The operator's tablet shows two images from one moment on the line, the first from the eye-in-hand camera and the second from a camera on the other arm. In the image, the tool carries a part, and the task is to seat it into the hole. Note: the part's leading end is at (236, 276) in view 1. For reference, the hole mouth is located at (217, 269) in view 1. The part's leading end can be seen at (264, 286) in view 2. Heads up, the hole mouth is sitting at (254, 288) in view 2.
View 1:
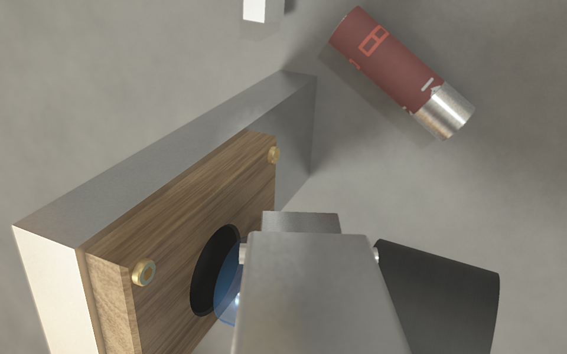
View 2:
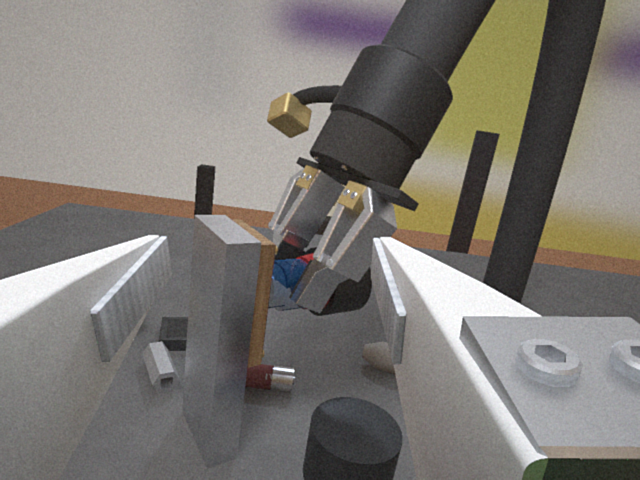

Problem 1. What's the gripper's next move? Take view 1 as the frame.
It's lined up and straight, so slide it straight in.
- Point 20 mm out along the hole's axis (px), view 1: (269, 288)
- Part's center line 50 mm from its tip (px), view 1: (382, 329)
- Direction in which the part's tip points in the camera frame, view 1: [-0.91, -0.24, 0.35]
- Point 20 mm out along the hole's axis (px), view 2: (280, 285)
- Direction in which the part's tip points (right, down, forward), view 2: [-0.84, 0.04, -0.55]
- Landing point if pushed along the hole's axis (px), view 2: (254, 287)
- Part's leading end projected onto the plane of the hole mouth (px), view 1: (217, 269)
